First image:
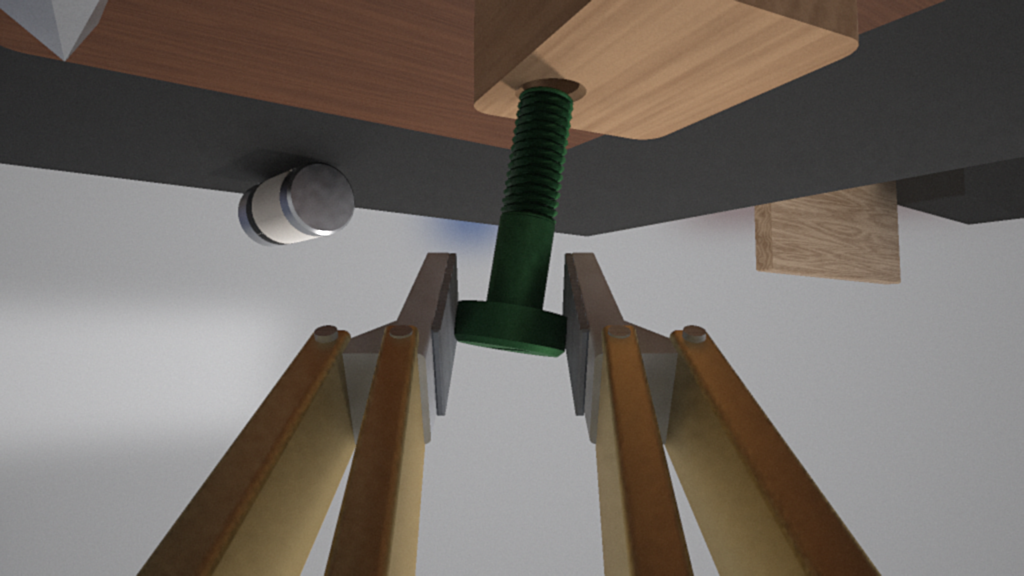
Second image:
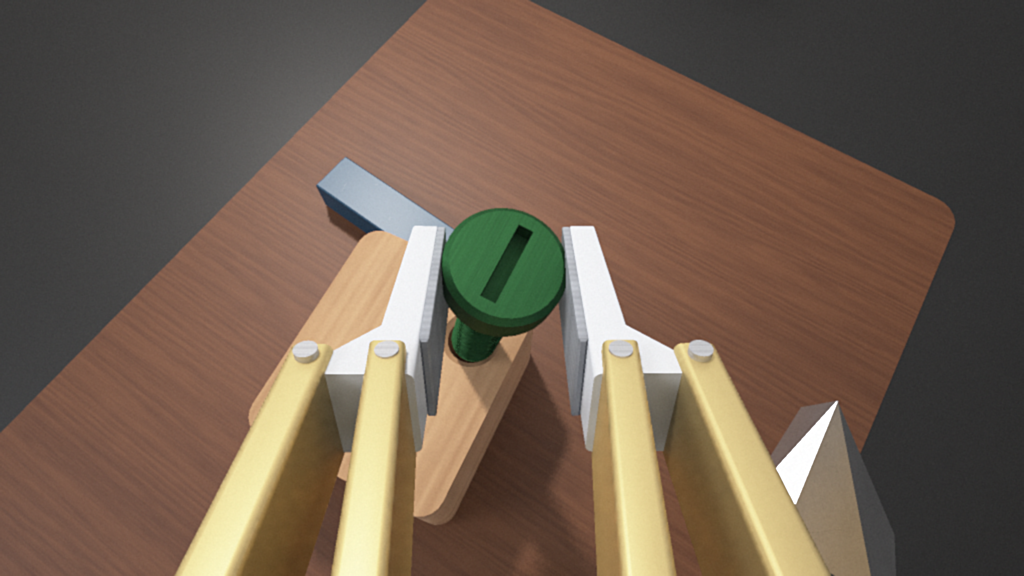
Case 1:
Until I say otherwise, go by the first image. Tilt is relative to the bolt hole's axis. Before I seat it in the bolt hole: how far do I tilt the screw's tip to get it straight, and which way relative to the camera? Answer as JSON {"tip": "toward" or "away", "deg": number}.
{"tip": "toward", "deg": 4.5}
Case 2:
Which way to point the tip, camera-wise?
Toward the camera.
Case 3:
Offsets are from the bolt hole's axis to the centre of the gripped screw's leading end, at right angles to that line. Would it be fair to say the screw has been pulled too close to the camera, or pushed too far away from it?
pulled
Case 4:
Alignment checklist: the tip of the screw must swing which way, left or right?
left
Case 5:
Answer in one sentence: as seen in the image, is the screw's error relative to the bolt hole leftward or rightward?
Its error is leftward.
